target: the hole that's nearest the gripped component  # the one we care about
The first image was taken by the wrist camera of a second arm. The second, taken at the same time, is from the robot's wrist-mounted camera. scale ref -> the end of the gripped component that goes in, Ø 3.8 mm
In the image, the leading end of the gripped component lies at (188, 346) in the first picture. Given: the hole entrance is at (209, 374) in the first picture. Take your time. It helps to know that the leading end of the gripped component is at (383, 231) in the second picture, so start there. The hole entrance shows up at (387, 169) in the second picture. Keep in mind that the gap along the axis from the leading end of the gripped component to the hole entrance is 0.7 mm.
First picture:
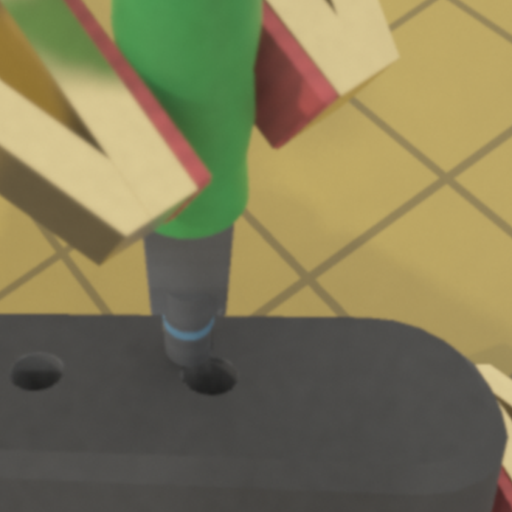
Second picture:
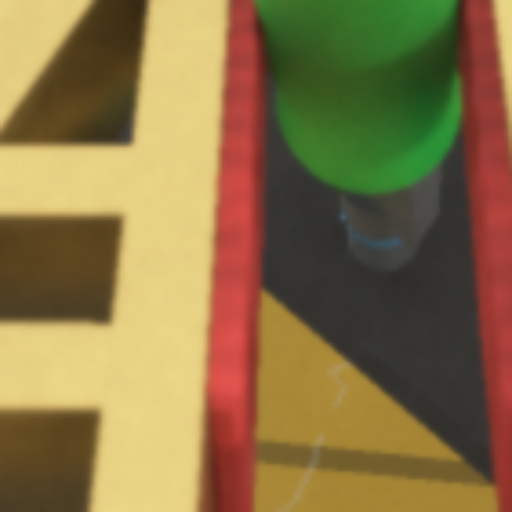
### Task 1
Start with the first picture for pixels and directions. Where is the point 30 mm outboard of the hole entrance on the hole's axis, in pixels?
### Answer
(212, 9)
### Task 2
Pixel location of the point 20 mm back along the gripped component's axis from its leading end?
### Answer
(186, 186)
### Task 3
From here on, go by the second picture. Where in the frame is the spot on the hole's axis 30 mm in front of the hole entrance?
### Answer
(209, 141)
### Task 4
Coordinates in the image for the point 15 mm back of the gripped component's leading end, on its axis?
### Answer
(372, 133)
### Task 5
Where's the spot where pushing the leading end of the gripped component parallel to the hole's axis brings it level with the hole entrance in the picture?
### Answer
(386, 231)
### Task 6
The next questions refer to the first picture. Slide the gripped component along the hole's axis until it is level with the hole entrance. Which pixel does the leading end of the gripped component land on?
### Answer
(188, 353)
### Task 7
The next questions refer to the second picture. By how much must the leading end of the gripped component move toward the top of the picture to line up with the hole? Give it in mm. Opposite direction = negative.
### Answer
+2.9
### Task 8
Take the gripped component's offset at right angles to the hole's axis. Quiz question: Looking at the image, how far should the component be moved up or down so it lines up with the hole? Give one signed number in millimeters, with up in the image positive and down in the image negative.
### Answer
+2.9 mm
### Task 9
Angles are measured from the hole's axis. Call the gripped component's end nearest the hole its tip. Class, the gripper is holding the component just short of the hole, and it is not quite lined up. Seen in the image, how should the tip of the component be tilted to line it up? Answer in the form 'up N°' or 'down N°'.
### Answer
up 15.0°
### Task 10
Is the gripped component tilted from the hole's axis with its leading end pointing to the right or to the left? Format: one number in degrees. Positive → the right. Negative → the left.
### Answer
-11.4
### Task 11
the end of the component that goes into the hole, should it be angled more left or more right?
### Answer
right
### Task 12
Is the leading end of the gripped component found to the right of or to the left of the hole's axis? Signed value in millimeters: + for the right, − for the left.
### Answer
-0.2
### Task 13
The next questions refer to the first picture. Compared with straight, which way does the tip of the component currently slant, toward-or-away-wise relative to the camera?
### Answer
Away from the camera
